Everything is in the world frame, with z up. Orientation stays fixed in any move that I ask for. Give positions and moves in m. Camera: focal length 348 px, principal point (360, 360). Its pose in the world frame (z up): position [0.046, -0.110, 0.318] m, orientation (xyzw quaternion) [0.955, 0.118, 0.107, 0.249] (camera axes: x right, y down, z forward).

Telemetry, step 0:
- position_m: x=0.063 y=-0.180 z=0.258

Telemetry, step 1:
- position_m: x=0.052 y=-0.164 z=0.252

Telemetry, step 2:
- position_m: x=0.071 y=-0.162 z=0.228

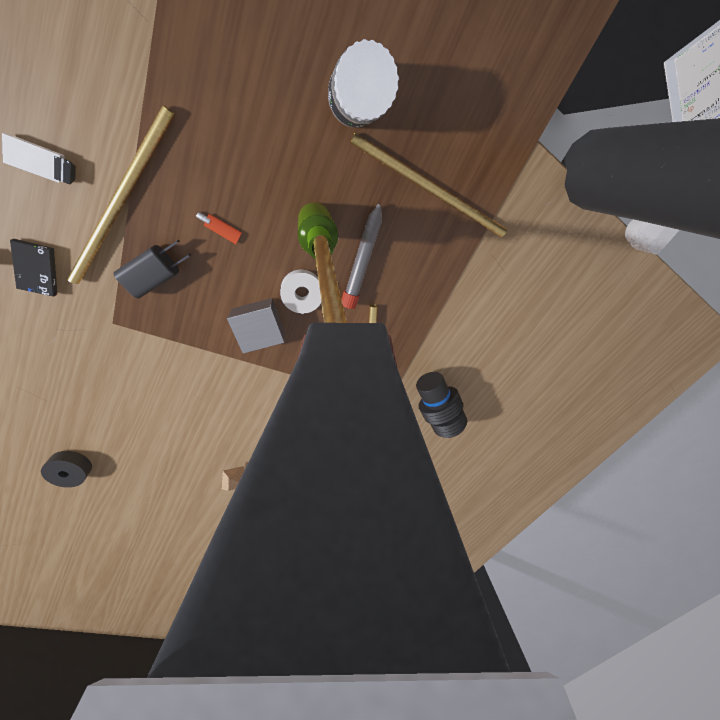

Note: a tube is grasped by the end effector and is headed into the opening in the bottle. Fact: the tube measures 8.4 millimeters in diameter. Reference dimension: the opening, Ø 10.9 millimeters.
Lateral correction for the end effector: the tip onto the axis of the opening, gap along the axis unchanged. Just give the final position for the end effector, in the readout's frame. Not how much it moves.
x=0.072 y=-0.165 z=0.228

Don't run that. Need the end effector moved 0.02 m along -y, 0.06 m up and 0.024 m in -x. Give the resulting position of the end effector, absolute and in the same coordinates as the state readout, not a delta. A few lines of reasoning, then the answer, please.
Now at x=0.071 y=-0.162 z=0.228
Move by x=-0.024 y=-0.020 z=0.060
x: 0.071 - 0.024 = 0.047
y: -0.162 - 0.020 = -0.182
z: 0.228 + 0.060 = 0.288
Answer: x=0.047 y=-0.182 z=0.288
